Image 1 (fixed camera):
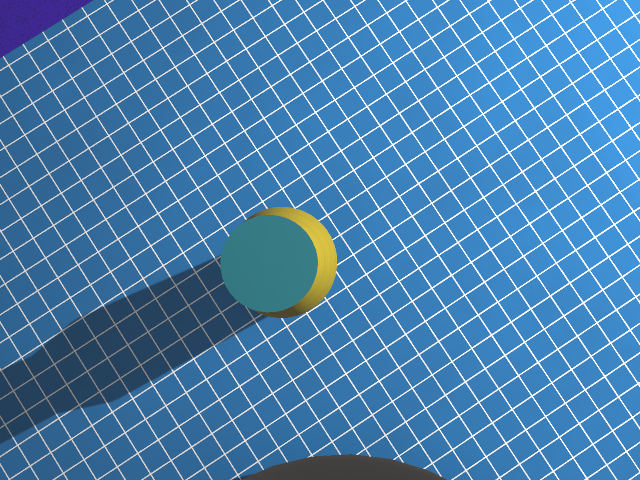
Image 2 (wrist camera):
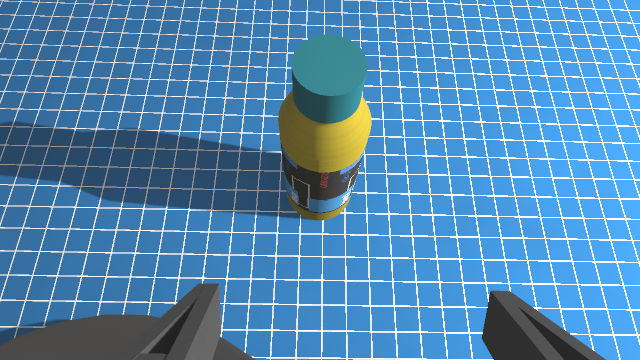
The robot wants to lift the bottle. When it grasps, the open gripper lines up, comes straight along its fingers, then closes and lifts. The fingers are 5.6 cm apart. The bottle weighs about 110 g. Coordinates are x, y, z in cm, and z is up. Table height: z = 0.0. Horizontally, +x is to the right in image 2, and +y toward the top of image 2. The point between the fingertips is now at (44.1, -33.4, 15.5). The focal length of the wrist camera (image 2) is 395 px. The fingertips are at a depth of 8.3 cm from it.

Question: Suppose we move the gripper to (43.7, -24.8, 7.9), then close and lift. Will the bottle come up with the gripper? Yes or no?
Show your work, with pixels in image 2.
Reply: Open fingertips: (261, 130) and (380, 135)
Their height above the table: 7.9 cm
Way in: clear.
The fingers overlap it by 2.6 cm from their tips.
Width at the pads: 4.2 cm
Once gripped, the pads press on it head-on.
Weight: about 110 g
Center of mass: (322, 151)
The pads can hold that.
Answer: Yes

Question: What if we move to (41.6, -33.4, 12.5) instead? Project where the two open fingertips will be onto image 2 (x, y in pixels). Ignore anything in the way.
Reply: (147, 317) and (349, 322)

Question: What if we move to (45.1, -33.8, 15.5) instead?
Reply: (267, 328) and (536, 334)

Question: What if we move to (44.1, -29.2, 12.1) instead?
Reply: (252, 183) and (422, 189)

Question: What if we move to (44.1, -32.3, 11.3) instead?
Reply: (249, 282) and (425, 286)
